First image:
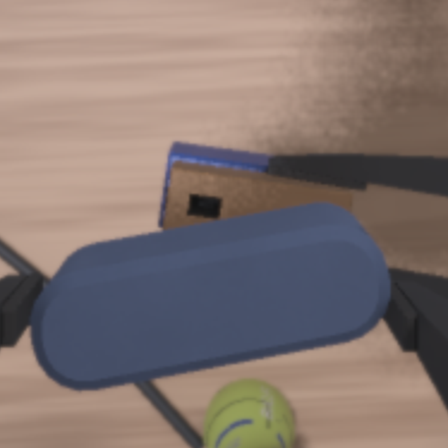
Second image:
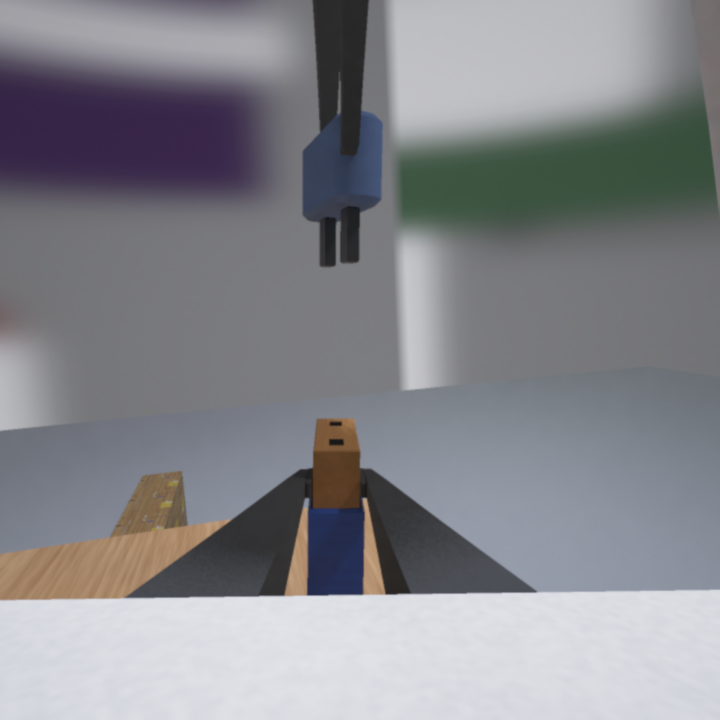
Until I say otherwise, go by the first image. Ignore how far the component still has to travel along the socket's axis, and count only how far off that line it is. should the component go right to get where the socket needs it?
yes
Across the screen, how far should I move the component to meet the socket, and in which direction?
8.9 mm to the right
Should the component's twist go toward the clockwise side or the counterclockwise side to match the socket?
clockwise
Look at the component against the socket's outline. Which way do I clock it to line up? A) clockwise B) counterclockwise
A
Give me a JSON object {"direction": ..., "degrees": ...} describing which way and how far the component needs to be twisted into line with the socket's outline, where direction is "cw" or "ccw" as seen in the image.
{"direction": "cw", "degrees": 18}
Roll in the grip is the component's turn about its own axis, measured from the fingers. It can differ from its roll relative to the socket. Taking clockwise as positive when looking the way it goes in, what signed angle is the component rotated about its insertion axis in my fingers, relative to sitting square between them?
-11°
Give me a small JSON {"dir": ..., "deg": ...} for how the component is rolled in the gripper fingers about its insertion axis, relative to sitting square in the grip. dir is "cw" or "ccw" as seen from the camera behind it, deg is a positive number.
{"dir": "ccw", "deg": 11}
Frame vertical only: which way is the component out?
Toward the top
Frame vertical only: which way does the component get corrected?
Toward the bottom
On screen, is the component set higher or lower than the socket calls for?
higher
